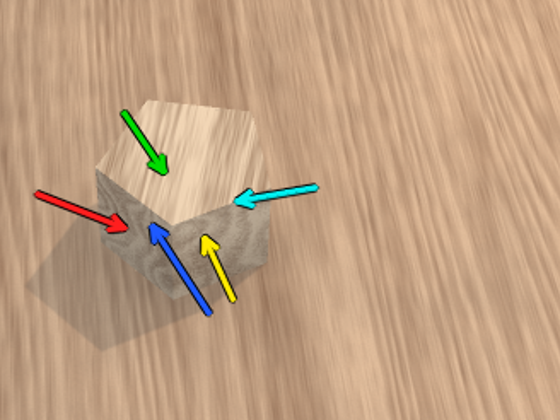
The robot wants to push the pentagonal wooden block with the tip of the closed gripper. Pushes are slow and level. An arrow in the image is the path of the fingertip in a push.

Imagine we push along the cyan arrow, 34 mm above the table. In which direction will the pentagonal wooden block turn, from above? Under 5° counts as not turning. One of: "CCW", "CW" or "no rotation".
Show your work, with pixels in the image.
The push goes from [315, 187] to [237, 201].
In the image, it goes mostly left.
The center of mass is at [187, 195]. Projected to the push's height, it's at [187, 173].
The push's line passes below the center of mass.
Pushing left, below the center of mass, turns it clockwise.
Answer: CW
